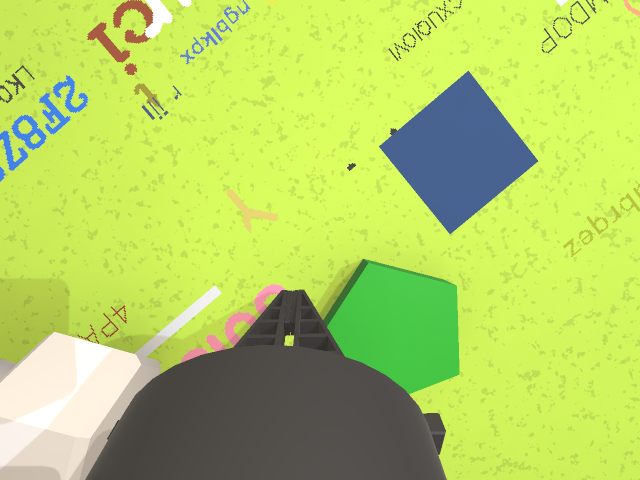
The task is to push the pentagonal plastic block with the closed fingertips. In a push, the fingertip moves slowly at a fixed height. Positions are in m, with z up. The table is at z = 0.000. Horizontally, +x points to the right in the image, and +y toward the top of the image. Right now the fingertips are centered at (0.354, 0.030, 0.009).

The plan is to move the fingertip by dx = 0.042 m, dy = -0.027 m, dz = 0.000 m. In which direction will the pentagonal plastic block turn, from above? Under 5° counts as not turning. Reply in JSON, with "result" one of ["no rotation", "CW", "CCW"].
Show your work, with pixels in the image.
The push goes from (293, 296) to (385, 352).
In the image, it goes mostly right.
The center of mass is at (391, 328).
The push's line passes below the center of mass.
Pushing right, below the center of mass, turns it counterclockwise.
Answer: {"result": "CCW"}
